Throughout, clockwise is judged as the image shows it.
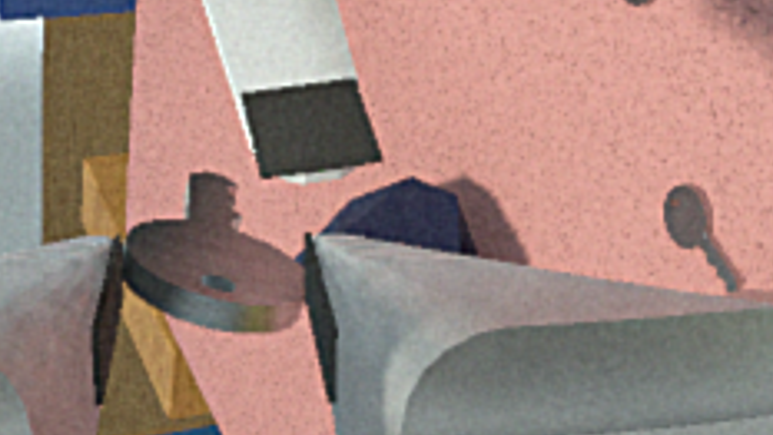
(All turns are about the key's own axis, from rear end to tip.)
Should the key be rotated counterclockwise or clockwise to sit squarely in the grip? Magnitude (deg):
Counterclockwise, 15°
